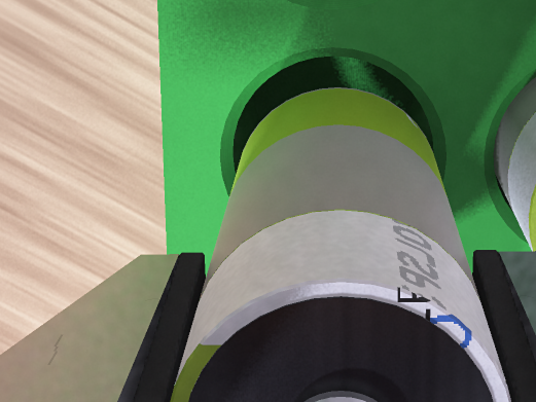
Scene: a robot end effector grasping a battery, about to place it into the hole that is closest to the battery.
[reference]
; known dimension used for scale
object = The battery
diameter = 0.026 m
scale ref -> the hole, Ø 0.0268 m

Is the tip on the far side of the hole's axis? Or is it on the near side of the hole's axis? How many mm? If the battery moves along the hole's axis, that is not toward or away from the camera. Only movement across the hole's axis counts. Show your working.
Tip at [337, 183], hole at [333, 157]
Gap along the axis ≈ 2.0 mm
Pushed straight in, it lands at [337, 177]
Its miss has a component of 19.6 px to the far side
Scale that way ≈ 7.18 px/mm
Offset = 19.6 / 7.18 = 2.7 mm
Answer: far side, 2.7 mm
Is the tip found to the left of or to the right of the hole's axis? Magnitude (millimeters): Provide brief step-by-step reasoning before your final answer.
Tip at [337, 183], hole at [333, 157]
Gap along the axis ≈ 2.0 mm
Pushed straight in, it lands at [337, 177]
Its miss has a component of 4.4 px right
Scale that way ≈ 7.59 px/mm
Offset = 4.4 / 7.59 = 0.6 mm
Answer: right, 0.6 mm
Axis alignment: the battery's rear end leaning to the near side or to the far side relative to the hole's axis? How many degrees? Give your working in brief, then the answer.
If it were straight, the battery would be seen about 22° from end-on
It's seen about 22° from end-on
Its rear end leans 22 - 22 = 0°
Answer: 0°
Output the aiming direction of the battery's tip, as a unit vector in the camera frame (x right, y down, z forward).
[0.00, -0.18, 0.98]
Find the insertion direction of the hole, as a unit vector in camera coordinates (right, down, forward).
[0.00, -0.19, 0.98]
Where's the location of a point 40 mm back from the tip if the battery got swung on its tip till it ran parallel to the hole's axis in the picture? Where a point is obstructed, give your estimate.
[339, 366]
